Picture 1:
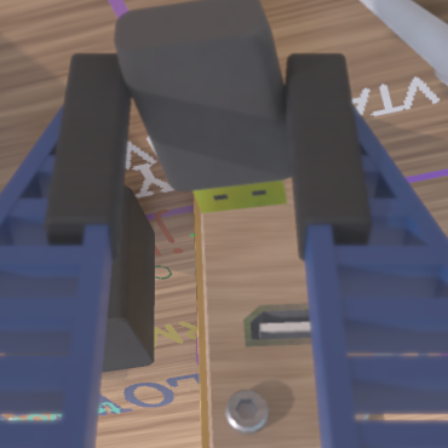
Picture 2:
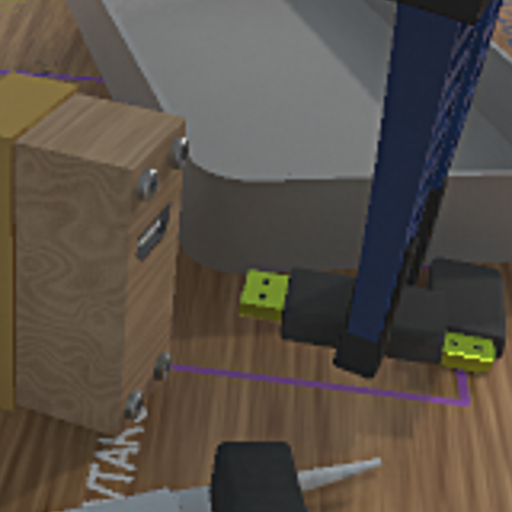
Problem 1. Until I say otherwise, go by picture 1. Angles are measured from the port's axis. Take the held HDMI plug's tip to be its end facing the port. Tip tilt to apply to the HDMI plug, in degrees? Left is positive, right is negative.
+11.8°
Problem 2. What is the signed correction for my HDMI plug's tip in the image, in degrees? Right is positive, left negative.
-11.8°
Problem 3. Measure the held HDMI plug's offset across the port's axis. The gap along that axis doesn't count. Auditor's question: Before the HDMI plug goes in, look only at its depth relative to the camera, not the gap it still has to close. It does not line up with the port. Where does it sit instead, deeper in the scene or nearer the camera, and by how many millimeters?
Deeper in the scene, 12 mm
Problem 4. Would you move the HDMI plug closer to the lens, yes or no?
Yes
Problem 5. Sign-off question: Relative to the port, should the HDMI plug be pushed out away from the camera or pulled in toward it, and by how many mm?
In toward the camera, 12 mm
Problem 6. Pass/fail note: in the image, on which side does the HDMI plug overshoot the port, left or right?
Left
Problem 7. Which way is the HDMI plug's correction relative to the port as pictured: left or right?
Right
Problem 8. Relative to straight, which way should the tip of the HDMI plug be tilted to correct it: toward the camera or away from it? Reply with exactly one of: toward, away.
toward
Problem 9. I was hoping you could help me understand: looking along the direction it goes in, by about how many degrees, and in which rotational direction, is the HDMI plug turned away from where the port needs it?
2.3° clockwise
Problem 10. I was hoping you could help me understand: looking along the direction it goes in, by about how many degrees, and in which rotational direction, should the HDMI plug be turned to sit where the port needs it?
2.3° counterclockwise
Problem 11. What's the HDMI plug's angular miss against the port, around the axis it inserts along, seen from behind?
2.3 degrees clockwise
